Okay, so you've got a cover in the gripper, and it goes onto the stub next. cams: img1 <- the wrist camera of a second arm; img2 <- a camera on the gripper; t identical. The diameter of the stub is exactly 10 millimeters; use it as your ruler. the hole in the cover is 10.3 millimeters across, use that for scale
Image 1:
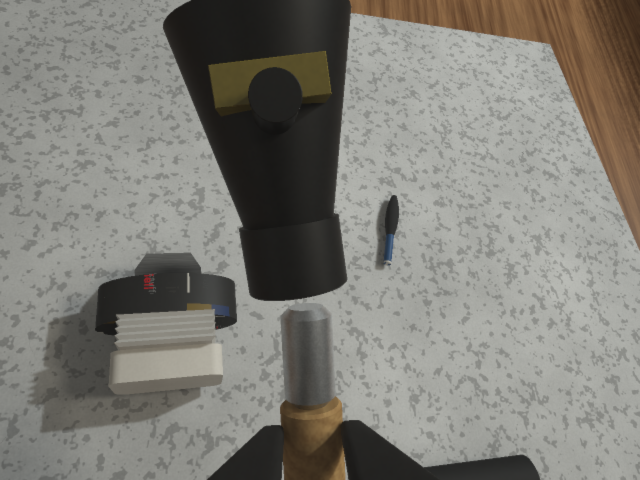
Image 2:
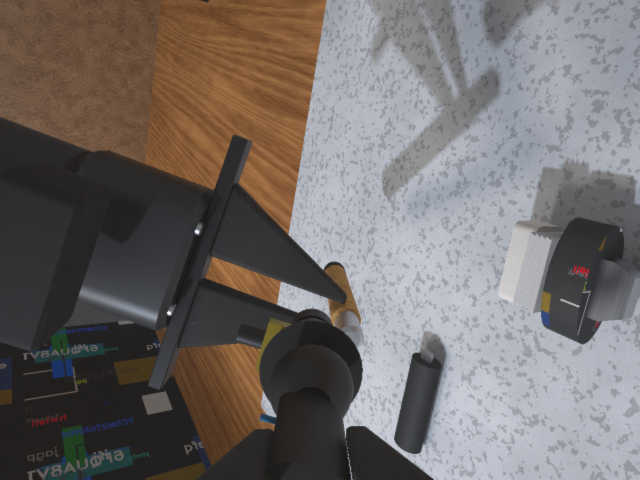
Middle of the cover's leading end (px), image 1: (298, 287)
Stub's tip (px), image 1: (305, 306)
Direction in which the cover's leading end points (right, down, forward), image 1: [0.14, 0.98, 0.13]
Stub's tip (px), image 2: (350, 339)
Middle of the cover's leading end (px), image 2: (311, 330)
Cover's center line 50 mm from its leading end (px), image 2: (311, 385)
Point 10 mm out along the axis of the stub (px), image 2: (353, 351)
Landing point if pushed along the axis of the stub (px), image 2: (311, 323)
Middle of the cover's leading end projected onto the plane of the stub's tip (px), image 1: (301, 328)
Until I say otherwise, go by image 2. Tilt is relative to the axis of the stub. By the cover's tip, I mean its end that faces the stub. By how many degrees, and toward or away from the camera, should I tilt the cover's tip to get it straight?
6 degrees, toward the camera.
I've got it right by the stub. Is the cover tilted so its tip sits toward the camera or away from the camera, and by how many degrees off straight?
Tip away from the camera, 6°
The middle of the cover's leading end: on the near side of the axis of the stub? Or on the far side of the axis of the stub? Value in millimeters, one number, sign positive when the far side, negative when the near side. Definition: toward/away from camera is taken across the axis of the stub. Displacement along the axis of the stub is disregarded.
-8.6
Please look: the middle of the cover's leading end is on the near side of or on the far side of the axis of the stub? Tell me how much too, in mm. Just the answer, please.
Near side, 8.6 mm
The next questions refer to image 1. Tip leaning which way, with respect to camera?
Away from the camera.
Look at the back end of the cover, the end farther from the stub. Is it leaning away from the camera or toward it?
Toward it
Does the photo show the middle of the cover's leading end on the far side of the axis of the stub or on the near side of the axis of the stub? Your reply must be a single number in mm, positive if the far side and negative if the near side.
-16.0
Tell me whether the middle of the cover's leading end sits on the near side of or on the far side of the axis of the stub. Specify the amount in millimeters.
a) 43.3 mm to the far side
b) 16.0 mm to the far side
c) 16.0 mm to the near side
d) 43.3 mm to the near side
c
